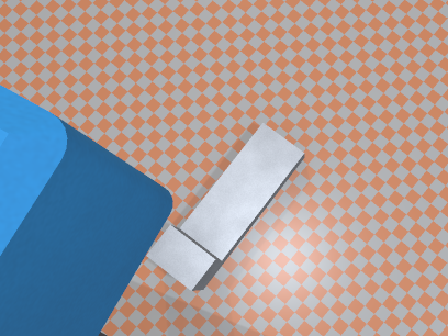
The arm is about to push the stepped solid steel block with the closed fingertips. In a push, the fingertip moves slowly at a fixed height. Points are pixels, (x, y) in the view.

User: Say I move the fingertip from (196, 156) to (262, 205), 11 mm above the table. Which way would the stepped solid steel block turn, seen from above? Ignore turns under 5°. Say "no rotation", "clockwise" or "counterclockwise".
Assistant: clockwise
